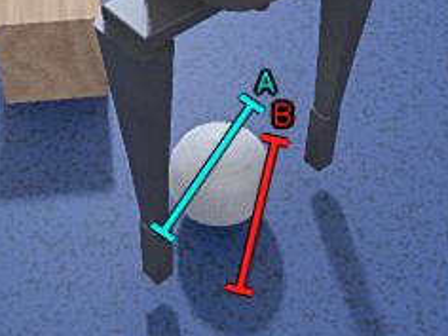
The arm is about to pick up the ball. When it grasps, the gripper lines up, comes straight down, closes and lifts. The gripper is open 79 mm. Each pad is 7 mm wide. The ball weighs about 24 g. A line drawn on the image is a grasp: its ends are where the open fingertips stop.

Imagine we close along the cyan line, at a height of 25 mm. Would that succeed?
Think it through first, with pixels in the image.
Open fingertips: (163, 232) and (251, 103)
Way in: clear.
The fingers overlap it by 18 mm from their tips.
Width at the pads: 40 mm
Once gripped, the pads press on it about 10° from head-on.
Weight: about 24 g
Center of mass: (219, 174), 4 mm horizontally from the middle of where it's gripped
The pads can hold that.
Answer: Yes.
